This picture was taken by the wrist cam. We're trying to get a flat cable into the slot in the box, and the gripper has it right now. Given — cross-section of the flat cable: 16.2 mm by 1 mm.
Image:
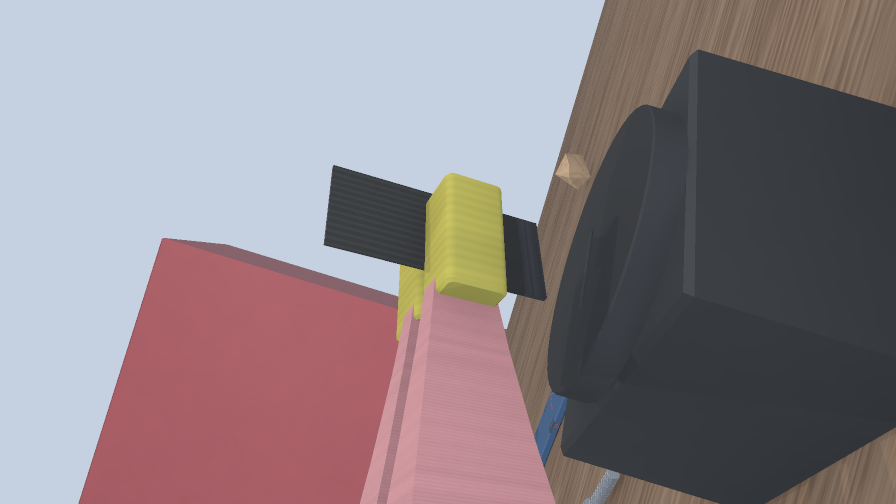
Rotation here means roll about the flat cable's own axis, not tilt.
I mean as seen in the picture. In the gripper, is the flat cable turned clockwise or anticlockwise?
anticlockwise
